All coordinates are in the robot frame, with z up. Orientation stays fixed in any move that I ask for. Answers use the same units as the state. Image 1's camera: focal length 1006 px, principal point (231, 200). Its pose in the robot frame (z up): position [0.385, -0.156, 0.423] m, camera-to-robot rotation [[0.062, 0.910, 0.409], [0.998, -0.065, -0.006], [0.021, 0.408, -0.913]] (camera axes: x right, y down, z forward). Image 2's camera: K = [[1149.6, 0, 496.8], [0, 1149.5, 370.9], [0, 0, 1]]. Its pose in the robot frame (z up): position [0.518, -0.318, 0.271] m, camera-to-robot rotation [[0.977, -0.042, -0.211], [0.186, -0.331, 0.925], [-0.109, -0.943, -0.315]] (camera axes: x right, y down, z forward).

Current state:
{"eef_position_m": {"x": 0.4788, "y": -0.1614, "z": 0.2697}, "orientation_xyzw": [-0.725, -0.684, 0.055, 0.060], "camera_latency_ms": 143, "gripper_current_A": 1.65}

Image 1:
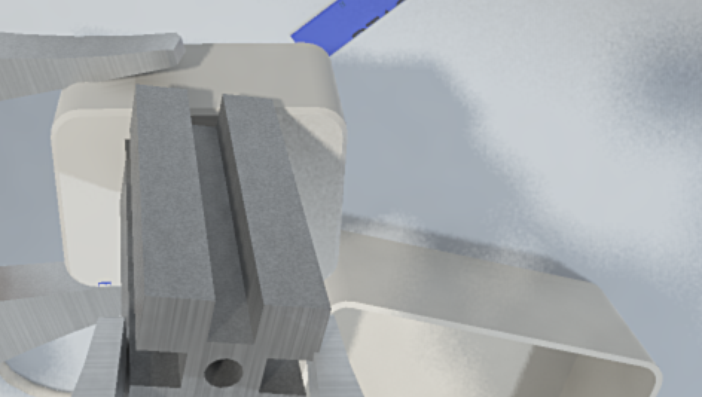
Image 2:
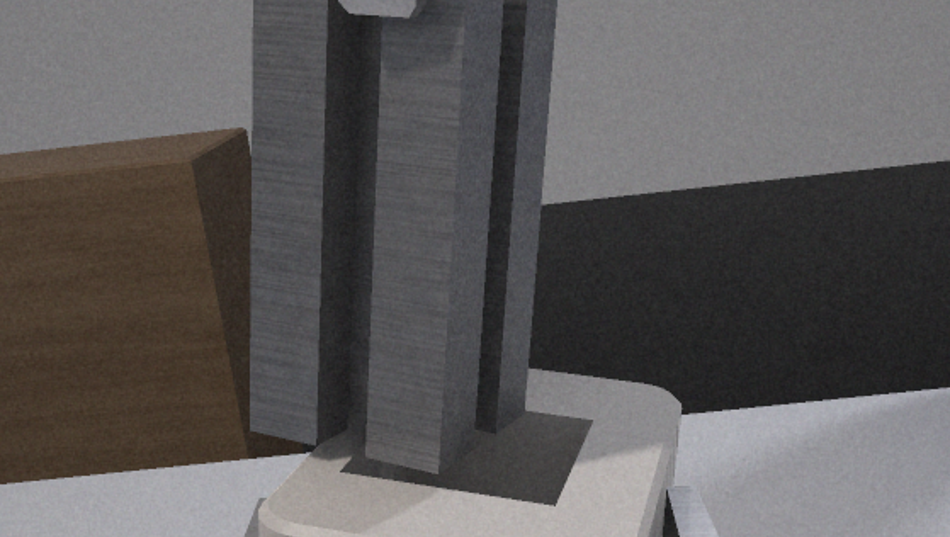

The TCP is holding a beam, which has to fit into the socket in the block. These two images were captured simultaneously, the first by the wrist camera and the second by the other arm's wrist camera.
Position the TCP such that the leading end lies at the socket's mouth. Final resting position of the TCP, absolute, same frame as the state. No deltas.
{"x": 0.4911, "y": -0.1626, "z": 0.2662}
